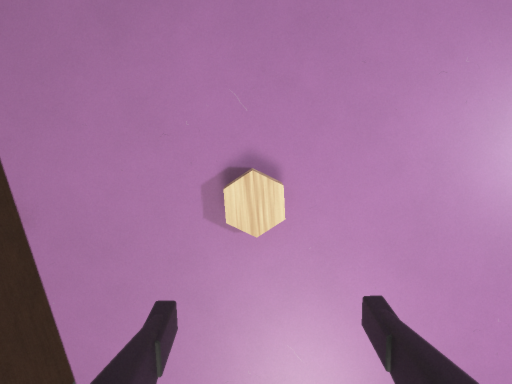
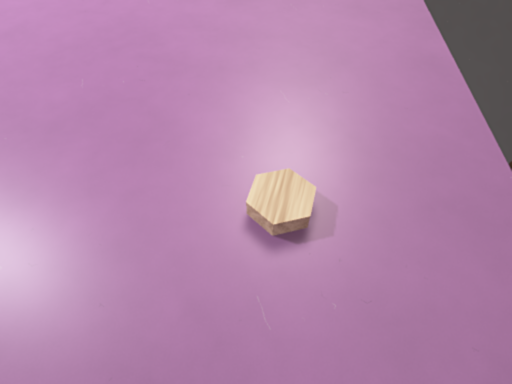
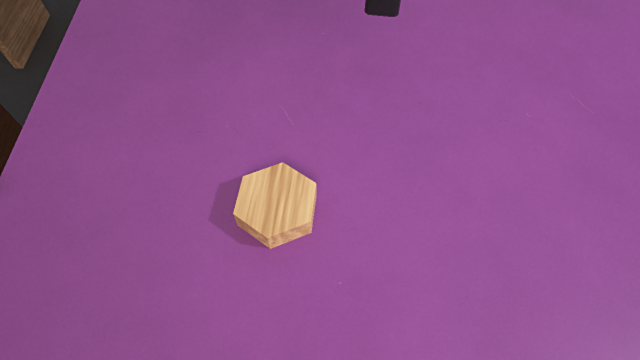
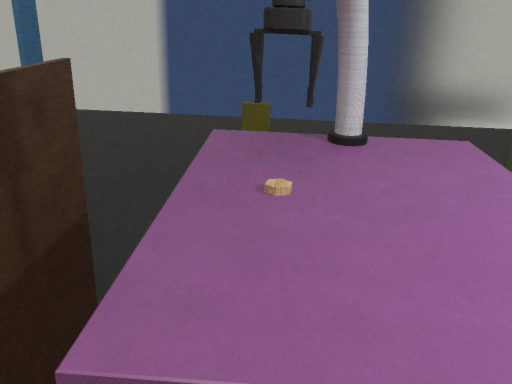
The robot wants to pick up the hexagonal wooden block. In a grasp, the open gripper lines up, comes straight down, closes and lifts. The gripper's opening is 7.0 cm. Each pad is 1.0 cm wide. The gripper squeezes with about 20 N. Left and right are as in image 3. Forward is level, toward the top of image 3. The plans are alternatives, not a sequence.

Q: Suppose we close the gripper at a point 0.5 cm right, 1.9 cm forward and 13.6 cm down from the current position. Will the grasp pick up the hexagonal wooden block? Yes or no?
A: Yes

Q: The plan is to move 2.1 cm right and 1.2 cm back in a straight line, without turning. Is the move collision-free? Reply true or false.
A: true

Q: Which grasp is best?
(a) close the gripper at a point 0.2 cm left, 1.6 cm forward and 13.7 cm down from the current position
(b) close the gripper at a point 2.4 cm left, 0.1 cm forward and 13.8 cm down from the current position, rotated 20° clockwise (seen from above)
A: (a)

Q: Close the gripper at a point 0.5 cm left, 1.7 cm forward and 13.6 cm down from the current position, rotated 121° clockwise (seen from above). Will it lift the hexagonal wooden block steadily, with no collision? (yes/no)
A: yes

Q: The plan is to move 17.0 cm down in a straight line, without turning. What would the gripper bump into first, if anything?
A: The table

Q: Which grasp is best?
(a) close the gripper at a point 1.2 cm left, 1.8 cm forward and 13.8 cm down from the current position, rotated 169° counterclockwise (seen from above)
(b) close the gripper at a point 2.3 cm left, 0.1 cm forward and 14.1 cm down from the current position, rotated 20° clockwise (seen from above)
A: (a)
